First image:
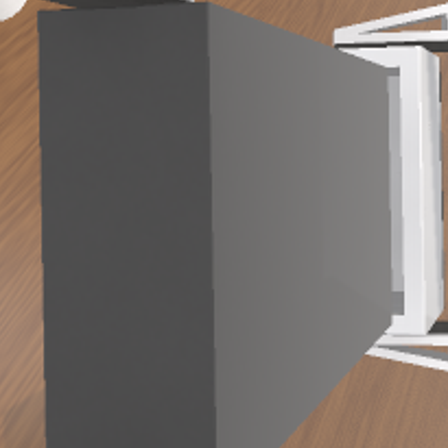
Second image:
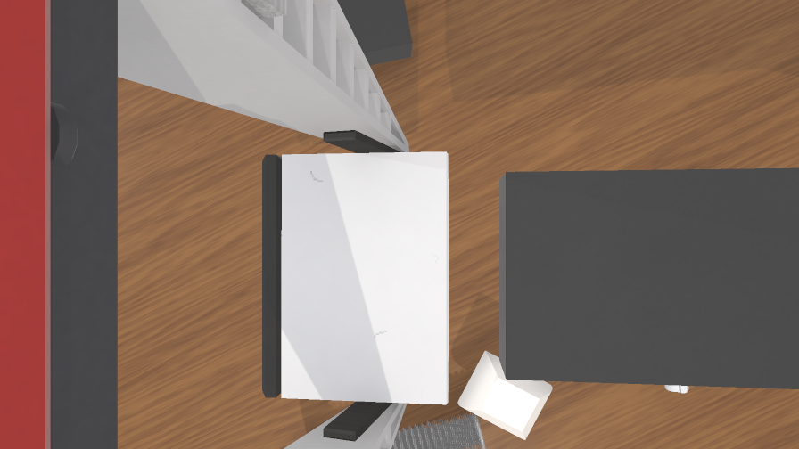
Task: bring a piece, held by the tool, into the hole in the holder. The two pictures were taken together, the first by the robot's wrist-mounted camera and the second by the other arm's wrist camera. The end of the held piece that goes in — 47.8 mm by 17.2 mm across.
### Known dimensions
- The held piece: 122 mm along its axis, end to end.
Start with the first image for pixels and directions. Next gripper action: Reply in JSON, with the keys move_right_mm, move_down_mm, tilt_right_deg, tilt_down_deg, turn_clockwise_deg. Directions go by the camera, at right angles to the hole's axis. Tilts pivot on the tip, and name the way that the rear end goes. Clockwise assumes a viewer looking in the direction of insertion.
{"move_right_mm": 0.0, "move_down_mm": -0.3, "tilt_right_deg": 0, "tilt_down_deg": 0, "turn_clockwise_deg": 0}
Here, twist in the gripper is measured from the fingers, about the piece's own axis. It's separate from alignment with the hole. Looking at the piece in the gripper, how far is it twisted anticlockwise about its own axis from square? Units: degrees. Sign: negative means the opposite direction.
0
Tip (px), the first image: (344, 195)
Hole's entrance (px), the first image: (355, 191)
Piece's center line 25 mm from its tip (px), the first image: (319, 202)
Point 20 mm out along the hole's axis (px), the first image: (338, 195)
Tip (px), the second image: (502, 272)
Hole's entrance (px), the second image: (448, 273)
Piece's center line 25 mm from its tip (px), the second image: (607, 273)
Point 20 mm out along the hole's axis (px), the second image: (530, 274)
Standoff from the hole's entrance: 13.2 mm
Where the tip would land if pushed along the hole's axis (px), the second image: (448, 272)
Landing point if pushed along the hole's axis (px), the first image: (355, 192)
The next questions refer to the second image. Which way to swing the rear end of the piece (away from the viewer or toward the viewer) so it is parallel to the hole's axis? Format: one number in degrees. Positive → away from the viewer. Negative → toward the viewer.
0
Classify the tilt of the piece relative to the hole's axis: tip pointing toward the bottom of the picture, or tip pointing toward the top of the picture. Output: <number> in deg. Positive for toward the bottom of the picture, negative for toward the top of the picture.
0
